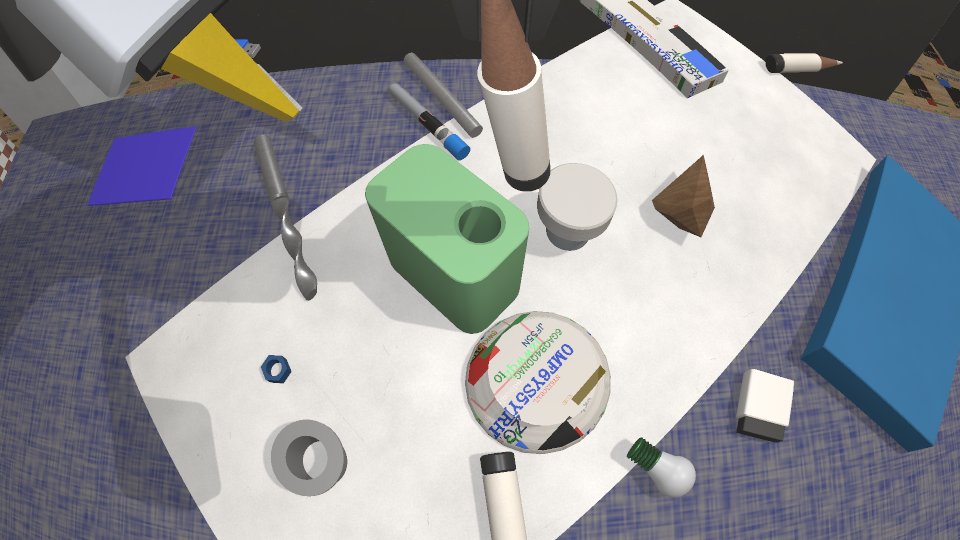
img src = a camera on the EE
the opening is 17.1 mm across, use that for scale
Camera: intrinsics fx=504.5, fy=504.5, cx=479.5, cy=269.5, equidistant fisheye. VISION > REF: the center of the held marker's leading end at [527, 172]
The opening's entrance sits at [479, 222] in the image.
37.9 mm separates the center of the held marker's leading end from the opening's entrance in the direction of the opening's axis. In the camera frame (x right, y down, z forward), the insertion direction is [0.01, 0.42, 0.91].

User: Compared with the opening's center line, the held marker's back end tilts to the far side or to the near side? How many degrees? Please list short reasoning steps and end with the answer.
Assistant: If it were straight, the held marker would be seen about 36° from end-on
It's seen about 28° from end-on
Its back end leans 36 - 28 = 8° to the near side, so its bottom points to the far side
Answer: near side, 8°
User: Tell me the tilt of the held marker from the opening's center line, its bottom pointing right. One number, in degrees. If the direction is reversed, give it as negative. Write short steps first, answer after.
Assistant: Bottom at [527, 172]
50 mm back along its center line: [510, 77]
If it were straight, that would be at [540, 58]
The difference has a component of 29.6 px left
At about 4.04 px/mm, that's 29.6 / 4.04 = 7.3 mm
Its back end leans asin(7.3 / 50) = 8° that way, so its bottom points right
Answer: 8
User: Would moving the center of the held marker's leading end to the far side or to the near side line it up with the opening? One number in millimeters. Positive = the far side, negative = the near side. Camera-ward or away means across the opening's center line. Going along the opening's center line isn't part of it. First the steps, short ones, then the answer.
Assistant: Bottom at [527, 172], opening at [479, 222]
Gap along the axis ≈ 37.9 mm
Pushed straight in, it lands at [520, 228]
Its miss has a component of 4.1 px to the near side
Scale that way ≈ 2.19 px/mm
Offset = 4.1 / 2.19 = 1.9 mm
Answer: 1.9
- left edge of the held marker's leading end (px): [507, 172]
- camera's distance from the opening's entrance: 20.0 cm
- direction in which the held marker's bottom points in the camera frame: [0.16, 0.29, 0.94]
